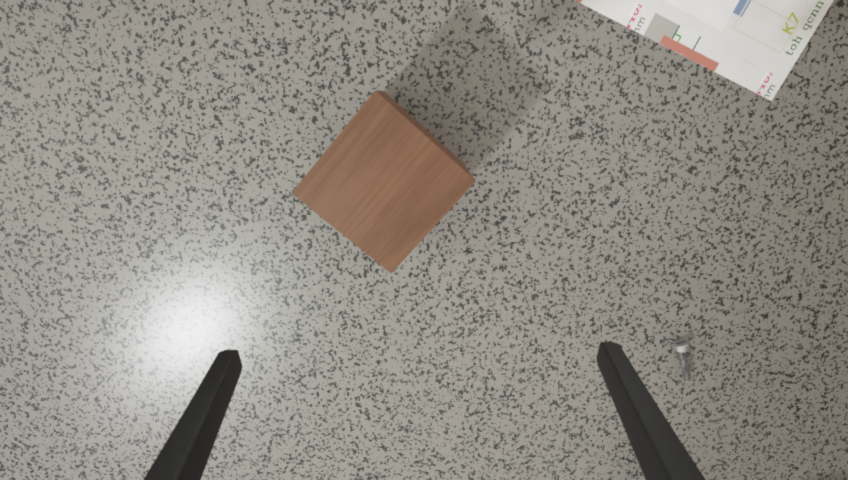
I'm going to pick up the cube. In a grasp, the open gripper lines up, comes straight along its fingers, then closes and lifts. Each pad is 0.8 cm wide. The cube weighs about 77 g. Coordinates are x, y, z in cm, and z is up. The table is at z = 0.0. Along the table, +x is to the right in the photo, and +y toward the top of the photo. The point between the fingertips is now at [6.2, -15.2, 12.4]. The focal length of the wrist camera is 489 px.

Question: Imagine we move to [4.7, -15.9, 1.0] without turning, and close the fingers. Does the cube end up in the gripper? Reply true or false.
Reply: false

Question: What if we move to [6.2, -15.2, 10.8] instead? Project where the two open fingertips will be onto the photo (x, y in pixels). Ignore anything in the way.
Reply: [259, 328] and [577, 322]

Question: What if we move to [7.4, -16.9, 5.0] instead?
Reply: [336, 301] and [558, 297]
